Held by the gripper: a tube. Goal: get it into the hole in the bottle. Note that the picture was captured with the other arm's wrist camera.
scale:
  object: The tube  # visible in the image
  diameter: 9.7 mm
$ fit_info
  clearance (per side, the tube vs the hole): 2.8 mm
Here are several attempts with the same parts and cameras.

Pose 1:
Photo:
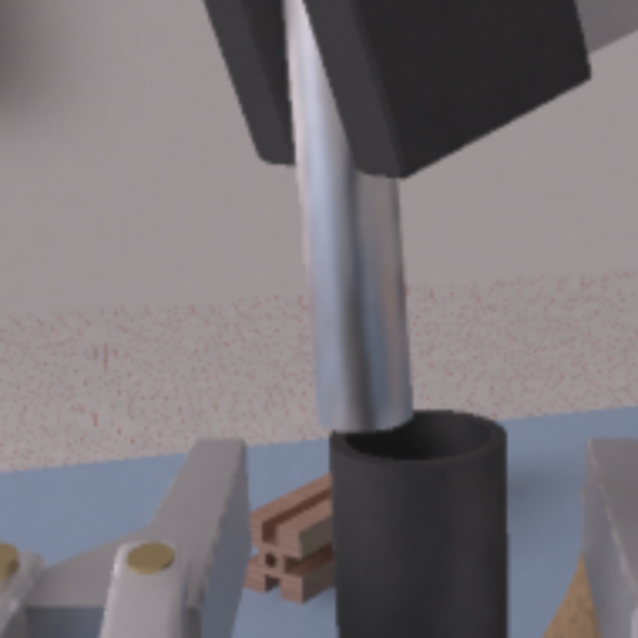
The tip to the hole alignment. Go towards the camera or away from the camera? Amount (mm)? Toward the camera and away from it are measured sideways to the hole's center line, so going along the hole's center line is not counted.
Away, 3.9 mm

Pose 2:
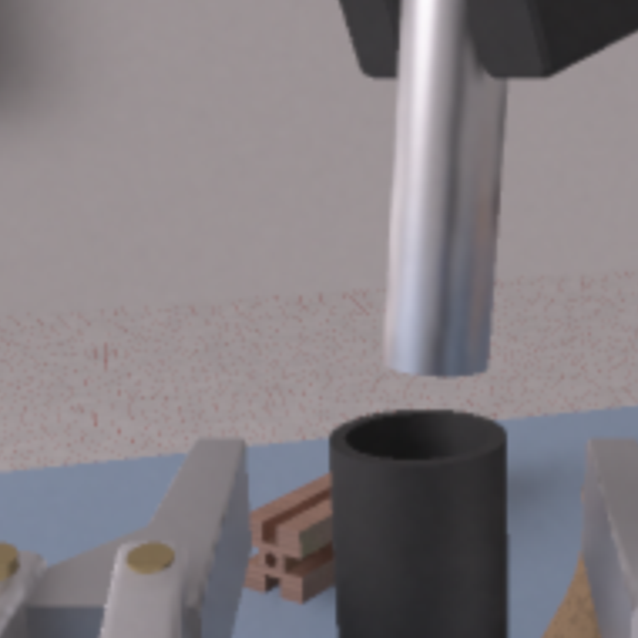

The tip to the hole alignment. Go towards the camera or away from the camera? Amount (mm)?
Away, 14.5 mm

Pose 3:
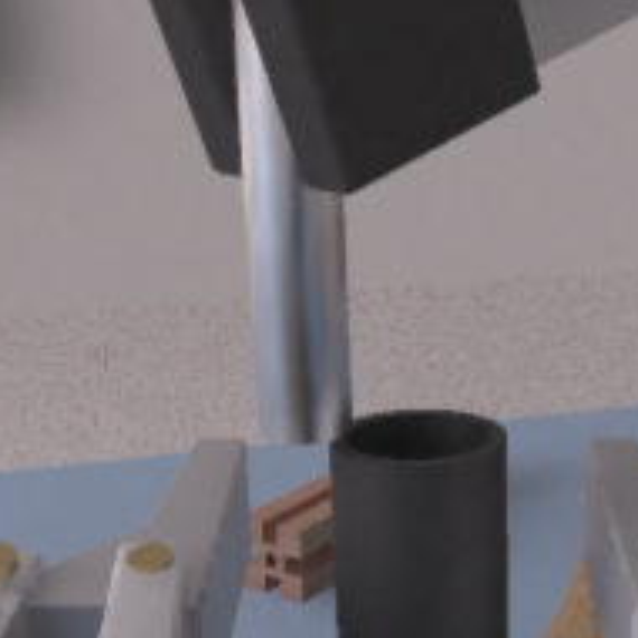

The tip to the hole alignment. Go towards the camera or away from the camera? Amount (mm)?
Away, 2.6 mm

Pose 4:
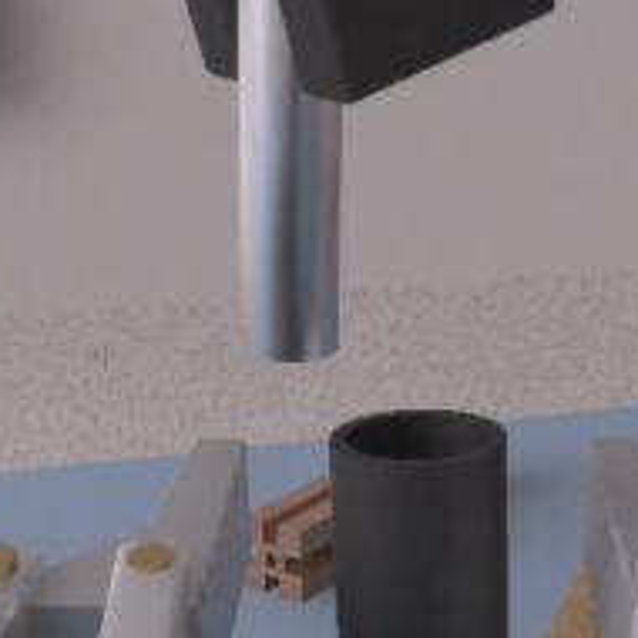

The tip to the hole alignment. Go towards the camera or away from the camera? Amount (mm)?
Away, 4.6 mm

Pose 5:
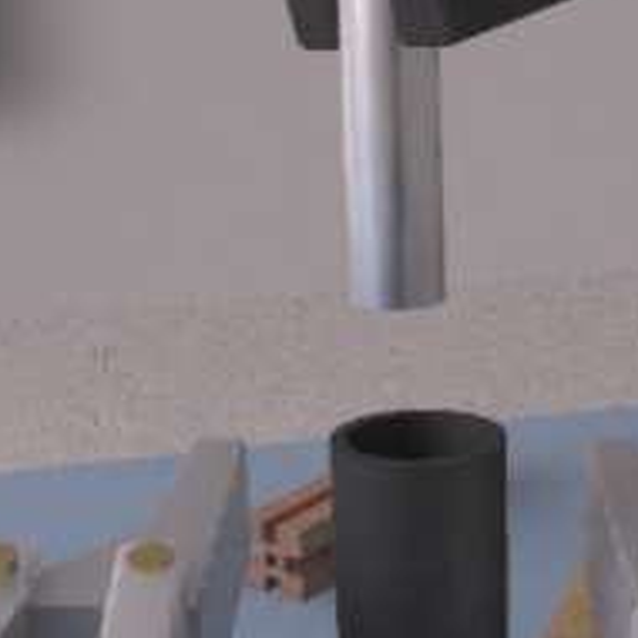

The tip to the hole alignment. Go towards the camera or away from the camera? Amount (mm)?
Away, 1.2 mm

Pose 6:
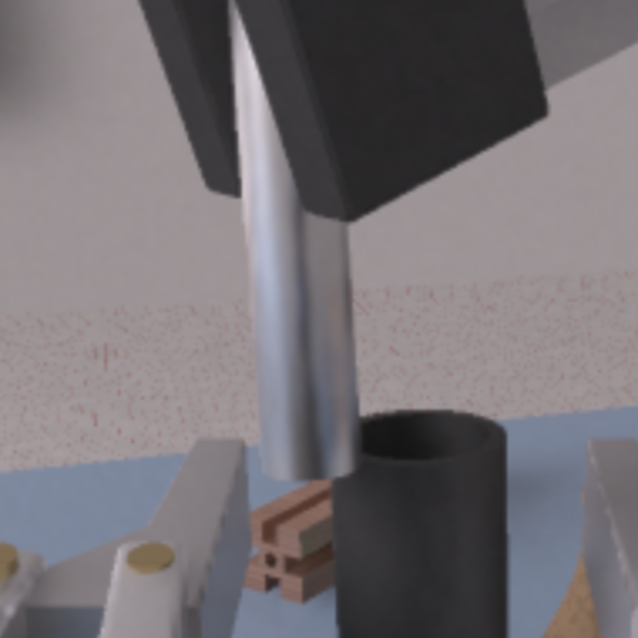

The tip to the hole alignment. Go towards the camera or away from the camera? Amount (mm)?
Away, 8.8 mm

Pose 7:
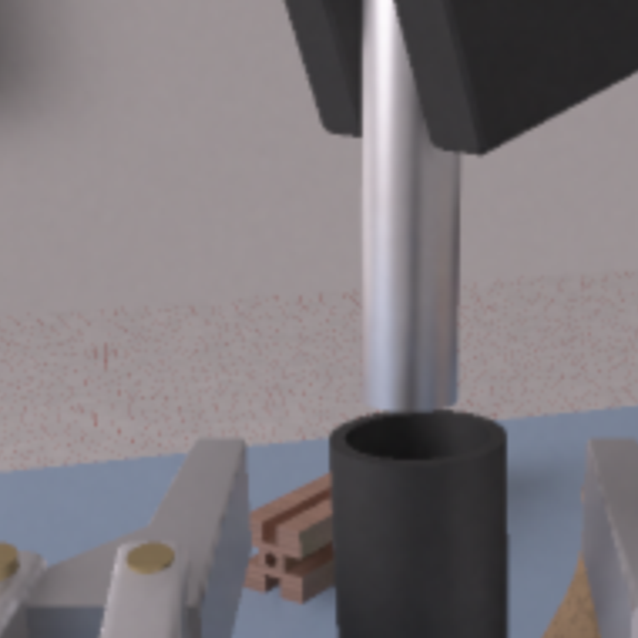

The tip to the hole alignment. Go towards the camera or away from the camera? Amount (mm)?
Away, 4.3 mm
